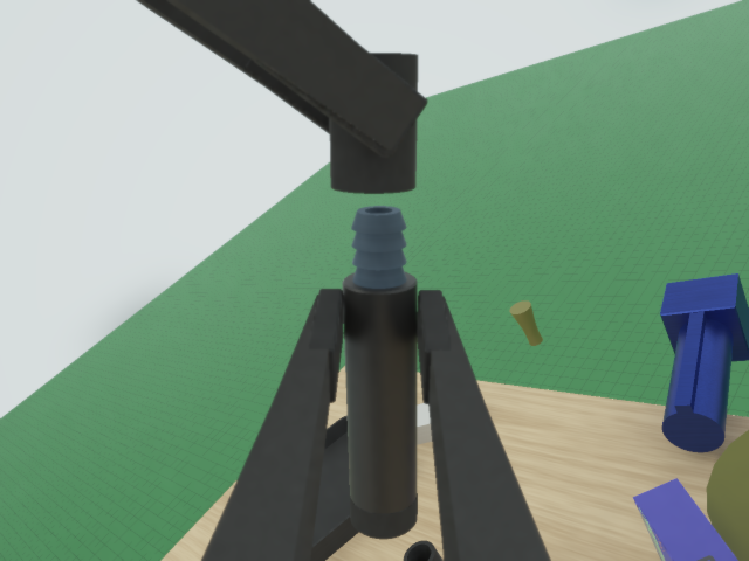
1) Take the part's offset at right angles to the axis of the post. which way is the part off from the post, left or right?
left

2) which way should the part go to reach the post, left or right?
right

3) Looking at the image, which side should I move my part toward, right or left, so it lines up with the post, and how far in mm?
Right, 1 mm

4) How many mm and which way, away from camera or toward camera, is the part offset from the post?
18 mm toward the camera.

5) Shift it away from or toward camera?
Away

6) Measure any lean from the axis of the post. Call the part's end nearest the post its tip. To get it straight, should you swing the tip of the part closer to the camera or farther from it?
farther
